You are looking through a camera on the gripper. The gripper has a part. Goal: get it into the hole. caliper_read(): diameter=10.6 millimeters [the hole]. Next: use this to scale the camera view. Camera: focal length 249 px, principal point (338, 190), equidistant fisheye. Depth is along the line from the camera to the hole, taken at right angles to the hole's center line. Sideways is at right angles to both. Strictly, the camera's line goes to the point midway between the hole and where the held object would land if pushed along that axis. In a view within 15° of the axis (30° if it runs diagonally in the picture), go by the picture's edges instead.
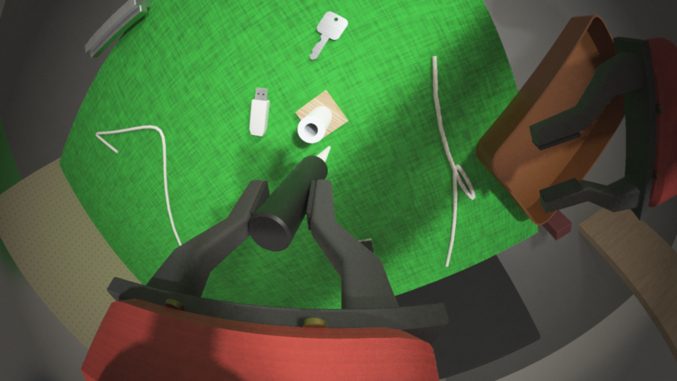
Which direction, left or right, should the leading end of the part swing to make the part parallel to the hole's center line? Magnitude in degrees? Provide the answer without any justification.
left, 6°
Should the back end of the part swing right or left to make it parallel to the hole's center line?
right
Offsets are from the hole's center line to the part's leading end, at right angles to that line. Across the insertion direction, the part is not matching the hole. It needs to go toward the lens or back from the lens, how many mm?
Toward the lens, 5 mm.
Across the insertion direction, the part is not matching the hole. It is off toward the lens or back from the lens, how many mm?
Back from the lens, 5 mm.
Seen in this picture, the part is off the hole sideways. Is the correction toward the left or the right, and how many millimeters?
Toward the left, 18 mm
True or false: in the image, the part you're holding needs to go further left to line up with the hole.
True
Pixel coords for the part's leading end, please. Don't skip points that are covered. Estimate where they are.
(329, 147)
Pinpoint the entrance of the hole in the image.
(311, 130)
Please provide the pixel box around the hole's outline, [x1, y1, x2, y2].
[304, 123, 318, 136]
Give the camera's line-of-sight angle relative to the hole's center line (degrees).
16°
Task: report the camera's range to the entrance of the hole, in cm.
18.6 cm
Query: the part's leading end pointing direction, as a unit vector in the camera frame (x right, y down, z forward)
[0.17, -0.44, 0.88]
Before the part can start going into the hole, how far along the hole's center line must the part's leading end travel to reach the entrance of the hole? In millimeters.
Can't tell exactly at this size: about 0 to 16 mm. A closer look would settle it.
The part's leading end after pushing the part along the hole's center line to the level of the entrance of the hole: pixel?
(329, 146)
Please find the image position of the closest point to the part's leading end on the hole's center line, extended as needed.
(310, 131)
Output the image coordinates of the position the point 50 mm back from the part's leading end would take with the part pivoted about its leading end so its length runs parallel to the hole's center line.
(320, 173)
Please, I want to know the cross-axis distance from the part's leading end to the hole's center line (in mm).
18 mm
